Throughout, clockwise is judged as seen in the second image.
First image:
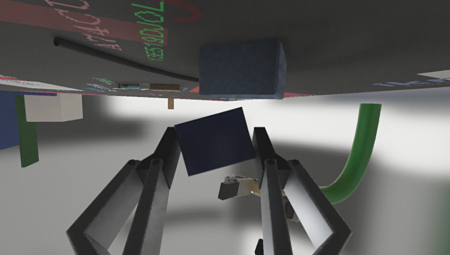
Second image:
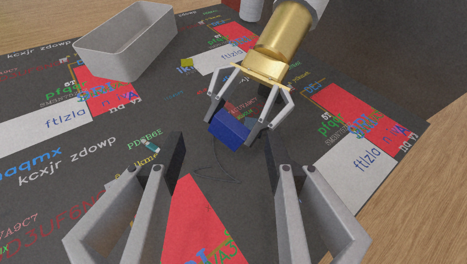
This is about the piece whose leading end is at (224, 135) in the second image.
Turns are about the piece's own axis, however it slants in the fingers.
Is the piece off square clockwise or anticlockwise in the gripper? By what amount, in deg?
Clockwise, 15°

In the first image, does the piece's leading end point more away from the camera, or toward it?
Away
